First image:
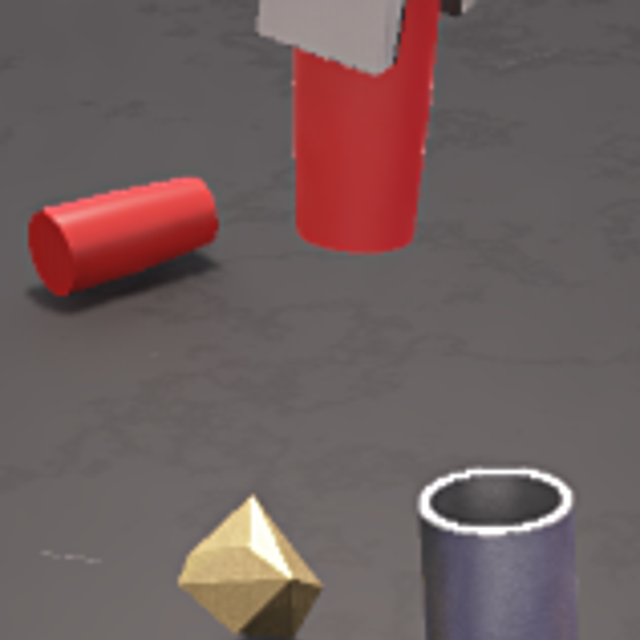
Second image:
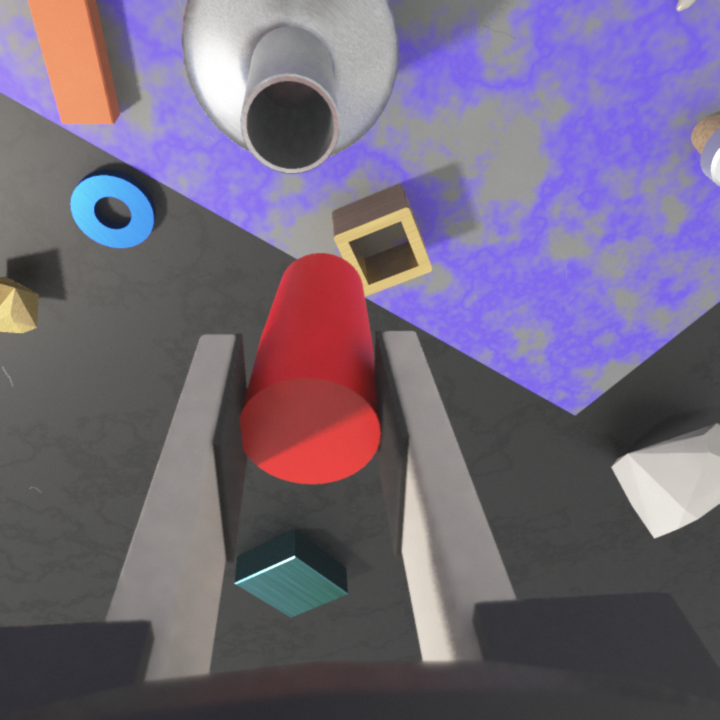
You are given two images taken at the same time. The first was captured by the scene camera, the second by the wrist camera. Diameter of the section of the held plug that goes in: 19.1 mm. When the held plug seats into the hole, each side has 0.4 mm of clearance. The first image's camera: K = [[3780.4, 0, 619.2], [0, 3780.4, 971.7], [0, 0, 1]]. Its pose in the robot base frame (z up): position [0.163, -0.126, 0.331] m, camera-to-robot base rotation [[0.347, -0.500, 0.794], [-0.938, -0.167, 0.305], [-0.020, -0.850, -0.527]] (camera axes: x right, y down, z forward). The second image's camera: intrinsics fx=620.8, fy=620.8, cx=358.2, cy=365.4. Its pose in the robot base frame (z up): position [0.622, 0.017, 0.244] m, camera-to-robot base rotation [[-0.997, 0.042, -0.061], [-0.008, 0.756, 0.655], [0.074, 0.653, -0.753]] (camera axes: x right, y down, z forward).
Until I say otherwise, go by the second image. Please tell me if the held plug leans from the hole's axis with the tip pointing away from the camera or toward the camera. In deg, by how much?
away, 5 deg
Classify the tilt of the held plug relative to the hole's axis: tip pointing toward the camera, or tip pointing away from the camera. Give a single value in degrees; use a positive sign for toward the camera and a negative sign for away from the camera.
-5
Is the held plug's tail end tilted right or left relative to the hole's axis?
left
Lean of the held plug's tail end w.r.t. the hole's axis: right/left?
left
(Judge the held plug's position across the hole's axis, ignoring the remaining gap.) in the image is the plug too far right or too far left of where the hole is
too far right
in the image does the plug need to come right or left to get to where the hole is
left
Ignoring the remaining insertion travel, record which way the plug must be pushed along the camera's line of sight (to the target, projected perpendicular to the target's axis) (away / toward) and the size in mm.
Toward, 17.2 mm
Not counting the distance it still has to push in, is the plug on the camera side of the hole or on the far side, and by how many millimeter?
On the far side, 17.2 mm.
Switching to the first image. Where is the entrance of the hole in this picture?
(495, 500)
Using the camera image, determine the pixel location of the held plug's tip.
(355, 233)
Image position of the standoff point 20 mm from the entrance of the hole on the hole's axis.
(490, 371)
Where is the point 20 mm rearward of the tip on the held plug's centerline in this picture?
(362, 92)
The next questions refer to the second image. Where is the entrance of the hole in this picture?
(290, 127)
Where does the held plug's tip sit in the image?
(321, 290)
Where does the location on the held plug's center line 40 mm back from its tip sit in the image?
(309, 427)
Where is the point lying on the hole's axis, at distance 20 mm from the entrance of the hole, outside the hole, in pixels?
(289, 162)
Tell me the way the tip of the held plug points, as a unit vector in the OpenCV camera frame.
[0.00, -0.59, 0.81]
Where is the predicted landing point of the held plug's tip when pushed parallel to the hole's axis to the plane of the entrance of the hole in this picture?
(317, 197)
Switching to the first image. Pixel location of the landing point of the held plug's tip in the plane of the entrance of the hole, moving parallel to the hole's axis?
(371, 499)
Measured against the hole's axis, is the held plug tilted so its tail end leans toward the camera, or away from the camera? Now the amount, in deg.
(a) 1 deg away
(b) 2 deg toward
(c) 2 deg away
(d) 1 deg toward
c
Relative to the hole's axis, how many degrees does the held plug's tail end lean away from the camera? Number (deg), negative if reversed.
2
